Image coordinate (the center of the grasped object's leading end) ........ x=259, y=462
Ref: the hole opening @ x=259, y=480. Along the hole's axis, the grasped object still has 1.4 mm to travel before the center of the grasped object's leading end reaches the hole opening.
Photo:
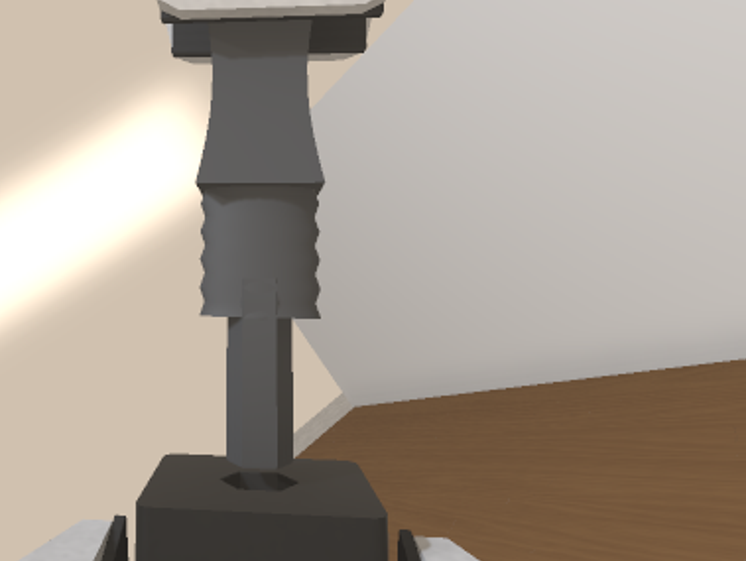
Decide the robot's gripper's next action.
It's lined up and straight, so guide it straight in.

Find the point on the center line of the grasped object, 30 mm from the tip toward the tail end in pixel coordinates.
x=259, y=88

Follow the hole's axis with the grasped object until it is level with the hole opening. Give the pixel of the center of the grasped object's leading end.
x=259, y=481

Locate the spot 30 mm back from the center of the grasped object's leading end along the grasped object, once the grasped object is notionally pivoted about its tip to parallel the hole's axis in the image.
x=257, y=88

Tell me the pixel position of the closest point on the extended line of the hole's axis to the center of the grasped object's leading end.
x=259, y=461
